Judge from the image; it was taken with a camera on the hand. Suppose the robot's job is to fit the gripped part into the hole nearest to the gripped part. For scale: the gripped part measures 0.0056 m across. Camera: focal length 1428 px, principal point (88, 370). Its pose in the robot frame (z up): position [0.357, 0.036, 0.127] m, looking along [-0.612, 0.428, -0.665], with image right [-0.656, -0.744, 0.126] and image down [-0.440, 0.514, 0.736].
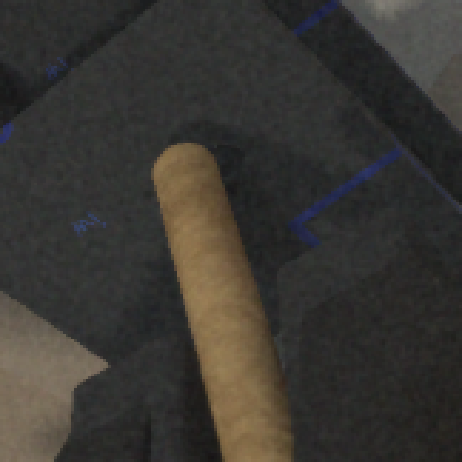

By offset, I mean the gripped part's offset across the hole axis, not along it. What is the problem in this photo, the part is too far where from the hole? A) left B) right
A

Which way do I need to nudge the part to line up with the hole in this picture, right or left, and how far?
Right, 2.9 mm

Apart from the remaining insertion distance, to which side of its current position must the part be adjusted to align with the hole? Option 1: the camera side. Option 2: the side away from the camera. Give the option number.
2

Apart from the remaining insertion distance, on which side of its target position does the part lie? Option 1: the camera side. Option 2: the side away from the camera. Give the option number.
1

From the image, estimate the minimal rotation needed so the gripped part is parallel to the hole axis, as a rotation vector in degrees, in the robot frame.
[-5, -9, 0]

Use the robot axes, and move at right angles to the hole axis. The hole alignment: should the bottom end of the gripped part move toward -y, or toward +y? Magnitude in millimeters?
0.2 mm +y

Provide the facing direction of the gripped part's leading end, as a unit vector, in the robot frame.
[-0.15, 0.09, -0.98]

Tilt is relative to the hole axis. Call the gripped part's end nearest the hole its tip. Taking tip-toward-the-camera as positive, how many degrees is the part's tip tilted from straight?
-10.1 degrees

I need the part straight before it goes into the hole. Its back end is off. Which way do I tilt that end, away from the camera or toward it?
Away from the camera.

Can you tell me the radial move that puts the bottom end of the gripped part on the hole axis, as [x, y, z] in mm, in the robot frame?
[-7.1, 0.2, 0.0]
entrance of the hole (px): (219, 172)
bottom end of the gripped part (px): (184, 171)
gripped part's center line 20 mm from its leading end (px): (222, 303)
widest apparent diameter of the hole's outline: 63 px
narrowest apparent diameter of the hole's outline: 47 px
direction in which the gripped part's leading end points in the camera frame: [-0.09, -0.61, 0.79]
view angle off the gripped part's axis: 31.3°
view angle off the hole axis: 41.8°
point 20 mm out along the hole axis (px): (263, 326)
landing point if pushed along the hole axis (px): (173, 129)
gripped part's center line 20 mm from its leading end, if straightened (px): (228, 337)
